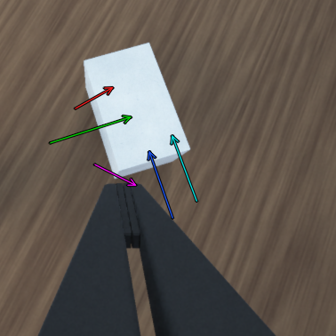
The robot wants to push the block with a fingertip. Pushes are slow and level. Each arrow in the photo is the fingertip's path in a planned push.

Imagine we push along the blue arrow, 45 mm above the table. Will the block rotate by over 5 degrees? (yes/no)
no
